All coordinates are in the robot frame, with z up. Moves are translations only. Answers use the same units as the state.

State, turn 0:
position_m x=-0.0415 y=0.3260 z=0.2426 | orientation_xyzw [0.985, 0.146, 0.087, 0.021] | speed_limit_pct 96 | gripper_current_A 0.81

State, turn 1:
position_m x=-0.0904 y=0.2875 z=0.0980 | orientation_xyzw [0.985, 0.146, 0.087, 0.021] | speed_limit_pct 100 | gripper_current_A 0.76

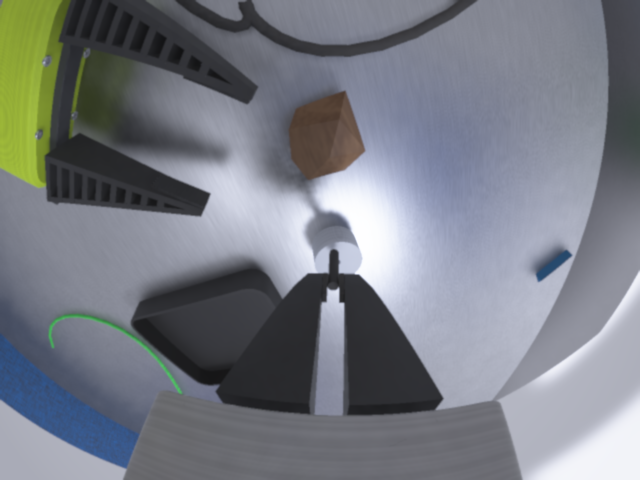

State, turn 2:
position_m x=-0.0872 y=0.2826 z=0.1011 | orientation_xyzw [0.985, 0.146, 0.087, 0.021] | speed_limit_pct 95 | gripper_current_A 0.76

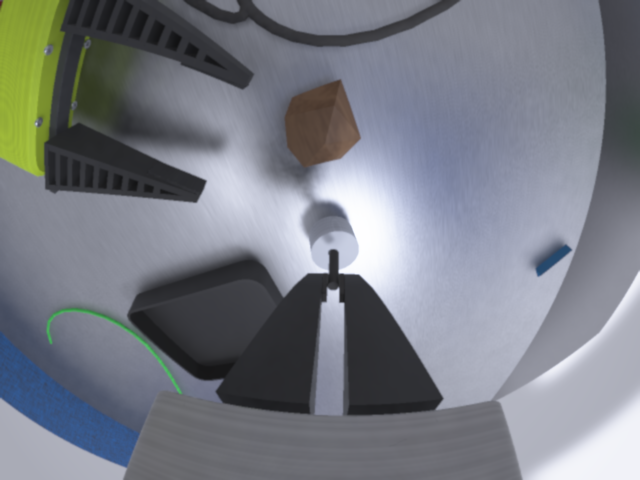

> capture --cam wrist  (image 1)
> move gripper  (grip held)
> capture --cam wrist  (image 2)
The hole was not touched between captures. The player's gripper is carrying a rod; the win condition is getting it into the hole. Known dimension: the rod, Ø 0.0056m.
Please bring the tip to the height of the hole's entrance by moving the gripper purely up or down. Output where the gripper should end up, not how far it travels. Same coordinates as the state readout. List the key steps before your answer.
Now at x=-0.0872 y=0.2826 z=0.1011
Move by x=0.0000 y=0.0000 z=-0.0068
x: -0.0872 + 0.0000 = -0.0872
y: 0.2826 + 0.0000 = 0.2826
z: 0.1011 - 0.0068 = 0.0943
Answer: x=-0.0872 y=0.2826 z=0.0943
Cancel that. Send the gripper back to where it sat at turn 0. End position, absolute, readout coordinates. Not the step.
x=-0.0415 y=0.3260 z=0.2426
